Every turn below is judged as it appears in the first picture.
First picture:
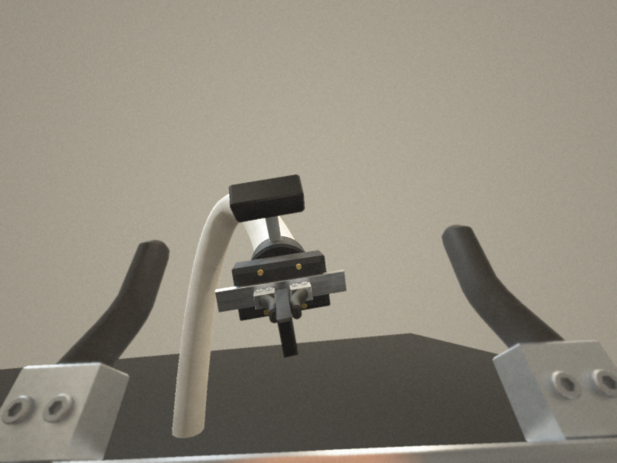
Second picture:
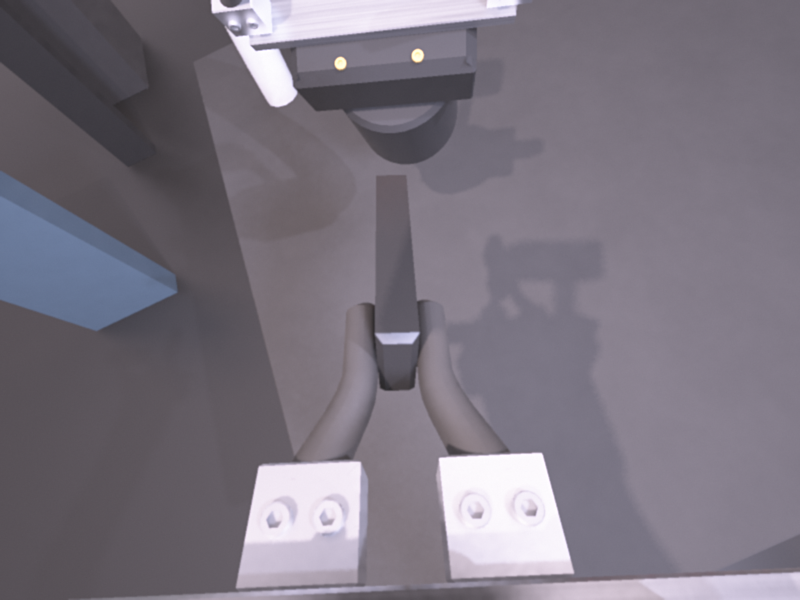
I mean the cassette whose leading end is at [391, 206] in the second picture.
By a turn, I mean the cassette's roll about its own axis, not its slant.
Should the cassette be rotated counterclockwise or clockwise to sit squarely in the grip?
Clockwise
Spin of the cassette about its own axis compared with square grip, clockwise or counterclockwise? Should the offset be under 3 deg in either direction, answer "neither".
neither
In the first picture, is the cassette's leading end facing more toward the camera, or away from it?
Toward
